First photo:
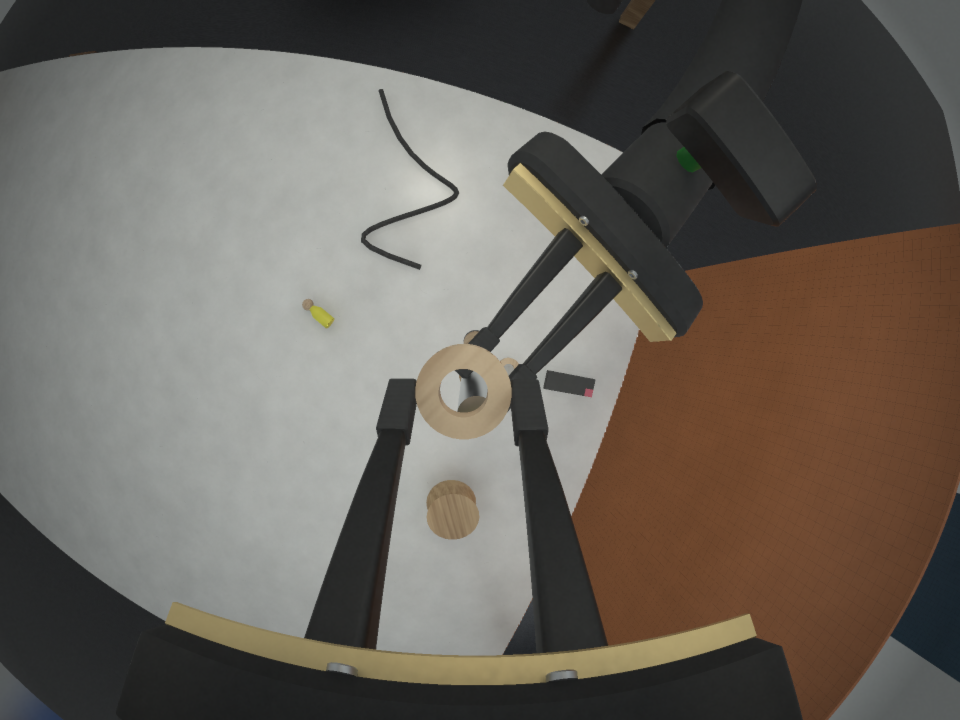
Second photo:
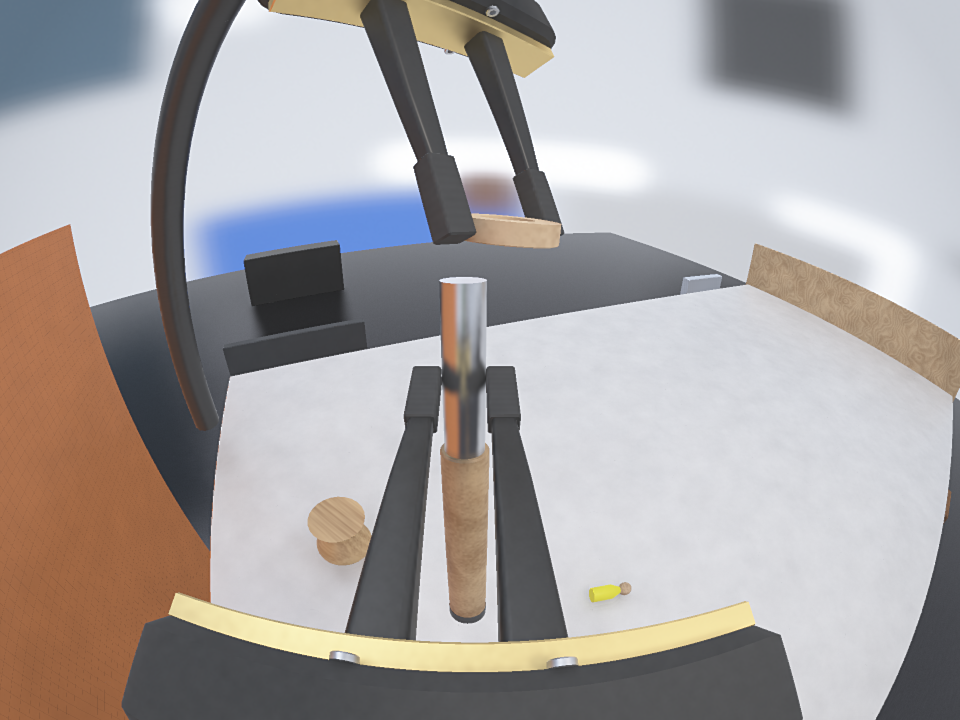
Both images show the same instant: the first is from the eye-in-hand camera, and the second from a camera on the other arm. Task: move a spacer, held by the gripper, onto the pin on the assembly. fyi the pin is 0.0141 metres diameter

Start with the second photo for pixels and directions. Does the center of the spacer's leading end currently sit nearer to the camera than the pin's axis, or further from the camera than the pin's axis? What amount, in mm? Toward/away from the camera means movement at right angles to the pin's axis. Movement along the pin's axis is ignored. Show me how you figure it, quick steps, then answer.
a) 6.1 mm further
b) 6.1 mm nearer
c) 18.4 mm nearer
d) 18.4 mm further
The second photo: leading end at x=505, y=240, pin at x=463, y=280
The first photo: leading end at x=463, y=389, pin at x=476, y=414
Let g be the gap along the axis, d the offset away from the second photo's camera, and s the offset to the right in the second photo
s ≈ 12.2 mm
In the second photo it looks 11.2 mm out along the axis: 0.99 g + 0.14 d - 0.01 s = 11.2
In the first photo it looks -4.0 mm across the axis (right is positive): -0.72 d - 0.69 s = -4.0
Solving: g = 12.3 mm, d = -6.1 mm
Answer: b

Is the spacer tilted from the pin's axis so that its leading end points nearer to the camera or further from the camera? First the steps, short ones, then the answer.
If it were straight, the spacer would be seen about 88° from end-on
It's seen about 84° from end-on
Its back end leans 88 - 84 = 4° nearer to the camera, so its leading end points further from the camera
Answer: Further

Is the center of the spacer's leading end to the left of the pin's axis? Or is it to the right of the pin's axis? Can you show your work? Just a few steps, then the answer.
Leading end at x=505, y=240, pin at x=463, y=280
Gap along the axis ≈ 12.2 mm
Pushed straight on, it lands at x=505, y=283
Its miss has a component of 42.2 px to the right
Scale that way ≈ 3.47 px/mm
Offset = 42.2 / 3.47 = 12.2 mm
Answer: Right
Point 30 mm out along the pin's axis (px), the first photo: x=477, y=450
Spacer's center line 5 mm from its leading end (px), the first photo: x=463, y=392
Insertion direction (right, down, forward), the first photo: [0.00, -0.20, 0.98]
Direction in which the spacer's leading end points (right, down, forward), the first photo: [0.00, -0.10, 0.99]
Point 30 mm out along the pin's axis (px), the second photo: x=462, y=178
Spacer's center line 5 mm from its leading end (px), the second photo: x=507, y=222
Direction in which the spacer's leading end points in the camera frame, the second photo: [-0.07, 0.92, 0.39]
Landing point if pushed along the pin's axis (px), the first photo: x=464, y=379
